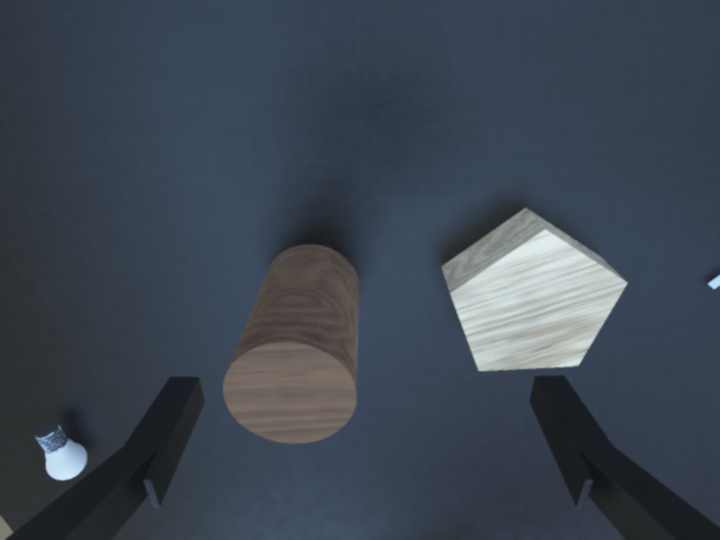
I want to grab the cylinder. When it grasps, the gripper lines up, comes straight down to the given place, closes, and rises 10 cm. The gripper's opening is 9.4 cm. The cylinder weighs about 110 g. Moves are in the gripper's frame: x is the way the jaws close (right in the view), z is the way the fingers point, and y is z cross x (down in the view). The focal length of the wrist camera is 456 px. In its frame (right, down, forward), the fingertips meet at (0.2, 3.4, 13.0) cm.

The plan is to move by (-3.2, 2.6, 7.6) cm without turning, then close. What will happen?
It's held firmly, and lifts cleanly.

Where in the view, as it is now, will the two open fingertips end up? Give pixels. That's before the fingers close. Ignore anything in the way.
(196, 317) and (399, 316)

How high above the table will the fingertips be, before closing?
4.6 cm

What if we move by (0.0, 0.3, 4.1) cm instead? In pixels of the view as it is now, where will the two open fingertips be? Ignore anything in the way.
(239, 318) and (495, 317)

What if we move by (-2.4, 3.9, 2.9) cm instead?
(180, 415) and (425, 415)

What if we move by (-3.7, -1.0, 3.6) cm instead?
(124, 296) and (394, 295)

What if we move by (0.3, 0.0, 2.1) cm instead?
(231, 344) and (518, 342)

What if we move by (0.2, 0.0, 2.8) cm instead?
(233, 332) and (509, 331)

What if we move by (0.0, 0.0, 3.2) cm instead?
(231, 326) and (501, 324)

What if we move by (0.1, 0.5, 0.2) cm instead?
(210, 395) and (528, 394)

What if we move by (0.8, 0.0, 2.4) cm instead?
(250, 338) and (533, 337)
